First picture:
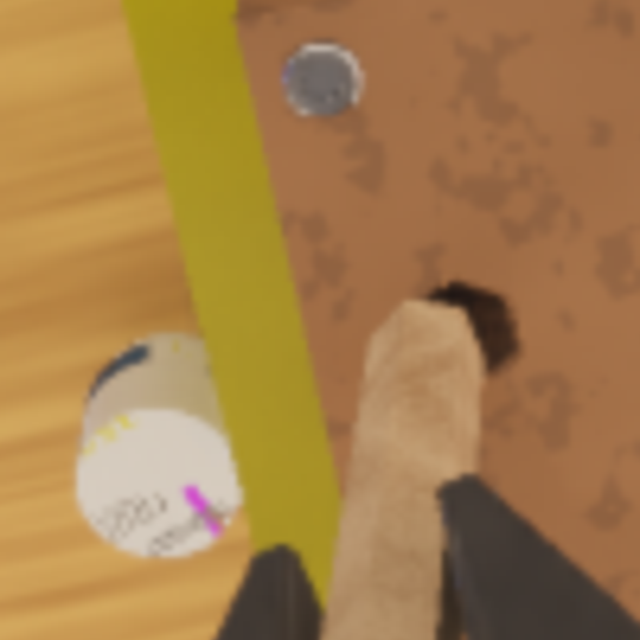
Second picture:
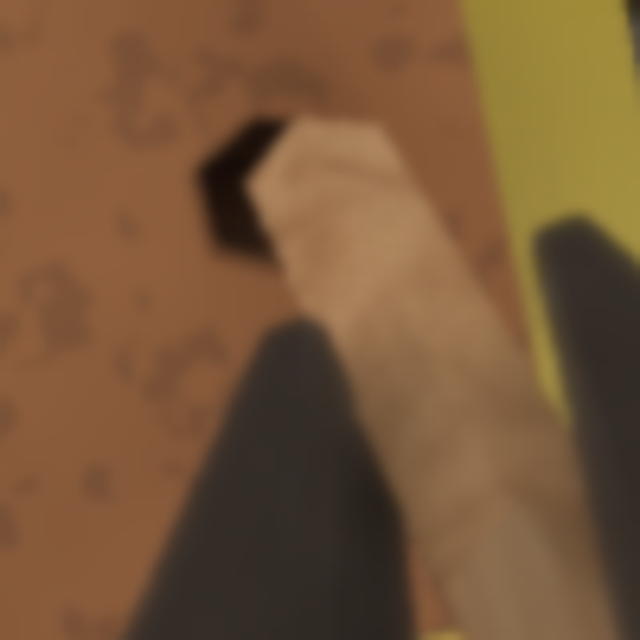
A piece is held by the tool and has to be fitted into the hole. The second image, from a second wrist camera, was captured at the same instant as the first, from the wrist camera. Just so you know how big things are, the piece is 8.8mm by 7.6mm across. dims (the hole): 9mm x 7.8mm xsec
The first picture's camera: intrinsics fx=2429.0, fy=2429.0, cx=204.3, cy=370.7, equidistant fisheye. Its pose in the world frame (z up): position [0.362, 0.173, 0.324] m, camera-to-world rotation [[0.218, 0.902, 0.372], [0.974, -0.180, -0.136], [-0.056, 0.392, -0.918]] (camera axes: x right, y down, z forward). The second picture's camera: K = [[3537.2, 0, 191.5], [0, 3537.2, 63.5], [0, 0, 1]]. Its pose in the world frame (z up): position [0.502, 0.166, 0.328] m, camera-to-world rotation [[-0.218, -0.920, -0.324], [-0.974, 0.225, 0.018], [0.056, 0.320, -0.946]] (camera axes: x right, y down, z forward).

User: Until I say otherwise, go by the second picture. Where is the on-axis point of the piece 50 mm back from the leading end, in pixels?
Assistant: (538, 573)
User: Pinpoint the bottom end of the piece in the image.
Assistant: (328, 190)
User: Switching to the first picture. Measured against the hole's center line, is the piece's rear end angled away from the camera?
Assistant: Yes
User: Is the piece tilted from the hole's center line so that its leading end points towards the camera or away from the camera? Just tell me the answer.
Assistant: Towards
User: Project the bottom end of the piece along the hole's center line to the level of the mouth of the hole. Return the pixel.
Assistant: (426, 344)
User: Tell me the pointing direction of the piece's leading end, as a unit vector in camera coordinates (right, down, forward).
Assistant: [0.13, -0.43, 0.89]
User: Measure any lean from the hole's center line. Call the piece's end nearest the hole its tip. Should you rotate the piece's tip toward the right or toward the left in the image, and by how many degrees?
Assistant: Toward the left, 4.5°
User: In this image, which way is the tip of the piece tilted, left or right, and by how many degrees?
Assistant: Right, 4.5 degrees
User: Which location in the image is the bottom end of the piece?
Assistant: (426, 348)
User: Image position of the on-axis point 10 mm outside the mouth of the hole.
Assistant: (466, 389)
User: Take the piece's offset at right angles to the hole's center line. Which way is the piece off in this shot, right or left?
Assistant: It's off to the left.
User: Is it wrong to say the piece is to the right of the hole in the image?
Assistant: Yes
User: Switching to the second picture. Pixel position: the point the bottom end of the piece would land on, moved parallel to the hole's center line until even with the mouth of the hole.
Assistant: (327, 184)
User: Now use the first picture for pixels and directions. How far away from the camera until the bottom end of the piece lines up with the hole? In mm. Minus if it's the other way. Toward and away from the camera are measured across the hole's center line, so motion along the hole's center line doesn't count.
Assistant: -0.3
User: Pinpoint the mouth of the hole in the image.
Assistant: (461, 337)
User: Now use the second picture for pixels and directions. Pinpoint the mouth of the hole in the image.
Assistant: (277, 196)
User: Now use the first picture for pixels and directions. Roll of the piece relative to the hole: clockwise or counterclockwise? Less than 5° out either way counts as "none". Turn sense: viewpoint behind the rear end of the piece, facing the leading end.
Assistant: Counterclockwise
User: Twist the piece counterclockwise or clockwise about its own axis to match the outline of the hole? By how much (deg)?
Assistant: Clockwise, 9.9°
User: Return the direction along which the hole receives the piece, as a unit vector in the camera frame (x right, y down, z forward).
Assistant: [0.06, -0.39, 0.92]
